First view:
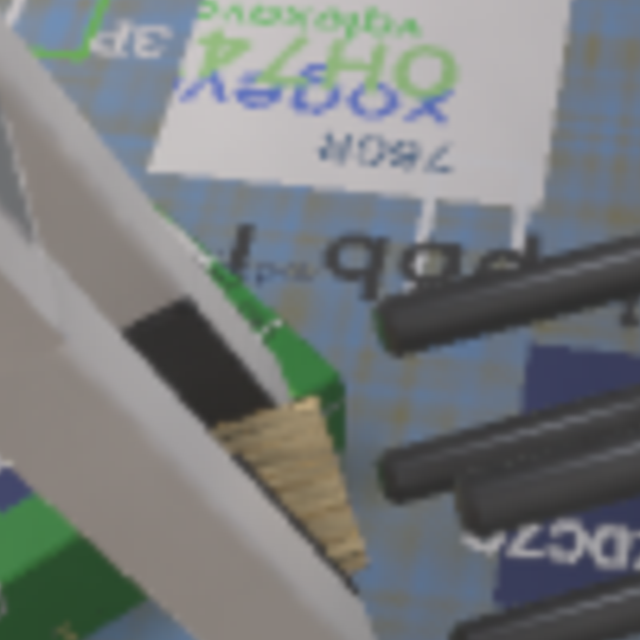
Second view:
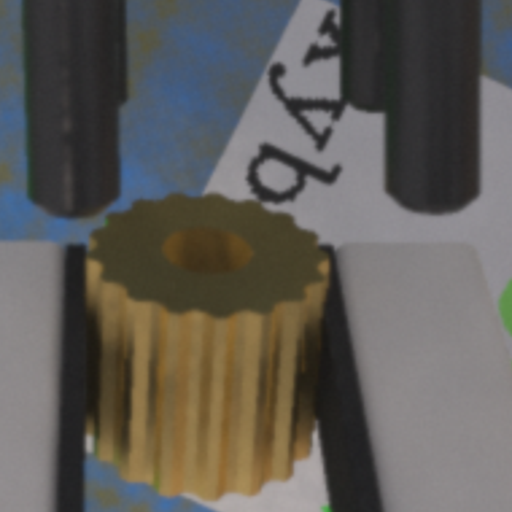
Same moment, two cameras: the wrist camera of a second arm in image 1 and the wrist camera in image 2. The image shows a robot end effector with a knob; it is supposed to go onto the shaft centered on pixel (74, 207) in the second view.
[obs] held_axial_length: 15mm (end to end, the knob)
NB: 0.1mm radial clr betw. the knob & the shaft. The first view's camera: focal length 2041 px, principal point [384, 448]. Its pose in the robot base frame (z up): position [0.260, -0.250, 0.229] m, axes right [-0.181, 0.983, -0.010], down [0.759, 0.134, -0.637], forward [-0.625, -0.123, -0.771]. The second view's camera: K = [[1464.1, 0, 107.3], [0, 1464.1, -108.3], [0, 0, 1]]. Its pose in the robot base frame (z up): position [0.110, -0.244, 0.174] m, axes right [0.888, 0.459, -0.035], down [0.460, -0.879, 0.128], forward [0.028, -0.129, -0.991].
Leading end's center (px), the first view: [342, 481]
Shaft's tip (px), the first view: [379, 330]
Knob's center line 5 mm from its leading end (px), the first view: [295, 495]
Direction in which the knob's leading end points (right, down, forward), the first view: [0.95, -0.30, 0.03]
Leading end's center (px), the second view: [207, 250]
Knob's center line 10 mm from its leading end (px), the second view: [200, 363]
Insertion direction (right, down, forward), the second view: [-0.02, -0.99, -0.13]
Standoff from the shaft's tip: 7.3 mm
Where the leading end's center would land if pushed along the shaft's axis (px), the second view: [205, 158]
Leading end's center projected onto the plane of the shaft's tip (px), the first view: [409, 463]
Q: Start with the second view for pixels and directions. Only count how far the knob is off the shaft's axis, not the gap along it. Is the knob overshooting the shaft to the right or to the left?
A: right
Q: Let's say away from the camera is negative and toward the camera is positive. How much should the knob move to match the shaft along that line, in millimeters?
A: +10.4 mm
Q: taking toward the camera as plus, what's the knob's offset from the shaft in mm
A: -10.4 mm
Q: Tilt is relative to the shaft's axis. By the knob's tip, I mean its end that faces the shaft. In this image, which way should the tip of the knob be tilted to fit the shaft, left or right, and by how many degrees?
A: Left, 3.3 degrees
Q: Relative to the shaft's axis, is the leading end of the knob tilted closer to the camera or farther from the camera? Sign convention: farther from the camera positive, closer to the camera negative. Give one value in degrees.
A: -9.4
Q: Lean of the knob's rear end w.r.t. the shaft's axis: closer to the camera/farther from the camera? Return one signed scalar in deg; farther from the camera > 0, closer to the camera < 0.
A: 9.4
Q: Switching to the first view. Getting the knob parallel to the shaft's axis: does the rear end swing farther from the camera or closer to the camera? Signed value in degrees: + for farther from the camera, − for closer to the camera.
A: -9.4
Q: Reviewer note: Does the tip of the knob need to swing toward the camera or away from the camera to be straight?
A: The tip needs to swing 9.4° away from the camera.
